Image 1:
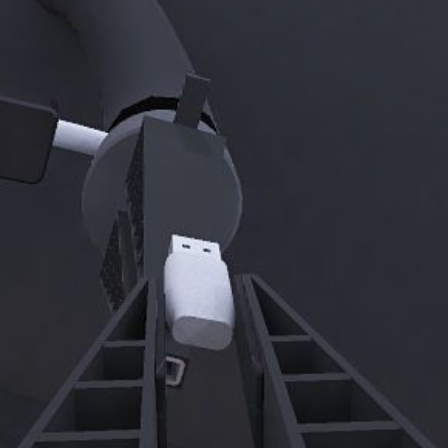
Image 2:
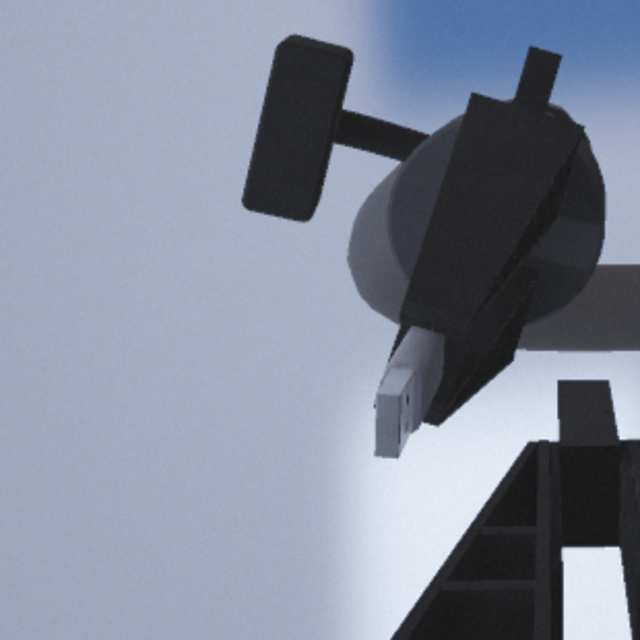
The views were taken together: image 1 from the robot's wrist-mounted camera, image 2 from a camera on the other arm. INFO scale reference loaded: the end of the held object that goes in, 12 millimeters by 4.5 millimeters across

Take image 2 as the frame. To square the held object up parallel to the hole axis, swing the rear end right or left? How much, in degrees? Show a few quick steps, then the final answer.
Tip at (387, 426)
30 mm back along its center line: (420, 363)
If it were straight, that would be at (410, 360)
The difference has a component of 10.6 px right
At about 4.92 px/mm, that's 10.6 / 4.92 = 2.2 mm
Its rear end leans asin(2.2 / 30) = 4° that way, so its tip points left
Answer: left, 4°

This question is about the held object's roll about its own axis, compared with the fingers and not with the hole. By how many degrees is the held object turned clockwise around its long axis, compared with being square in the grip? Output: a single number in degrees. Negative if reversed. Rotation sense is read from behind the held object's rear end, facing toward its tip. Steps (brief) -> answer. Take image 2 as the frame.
Across its tip, its midline runs from (374, 425) to (400, 427)
Square in the fingers, that would run from (375, 422) to (399, 430)
So it's rolled about 13° clockwise
Answer: 13

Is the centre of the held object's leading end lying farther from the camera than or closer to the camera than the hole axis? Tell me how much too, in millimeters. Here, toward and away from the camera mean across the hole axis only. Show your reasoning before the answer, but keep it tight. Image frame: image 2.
Image 2: tip at (387, 426), hole at (583, 424)
Image 1: tip at (193, 247), hole at (154, 366)
Let g be the gap along the axis, d the offset away from image 2's camera, and s the offset to the right in image 2
s ≈ -33.6 mm
In image 2 it looks 2.9 mm out along the axis: 0.43 g - 0.88 d - 0.2 s = 2.9
In image 1 it looks -28.0 mm out along the axis: 0.48 g + 0.1 d + 0.87 s = -28.0
Solving: g = 1.5 mm, d = 5.1 mm
Answer: farther, 5.1 mm
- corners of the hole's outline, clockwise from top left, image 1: (133, 351), (181, 363), (175, 381), (128, 370)
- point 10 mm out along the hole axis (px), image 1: (154, 387)
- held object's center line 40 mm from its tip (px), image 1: (202, 332)
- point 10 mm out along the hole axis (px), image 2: (581, 400)
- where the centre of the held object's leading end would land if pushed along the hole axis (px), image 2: (385, 431)
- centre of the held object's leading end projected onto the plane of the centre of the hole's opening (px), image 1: (193, 244)

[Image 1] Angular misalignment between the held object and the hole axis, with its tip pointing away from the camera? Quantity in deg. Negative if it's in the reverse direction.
-4
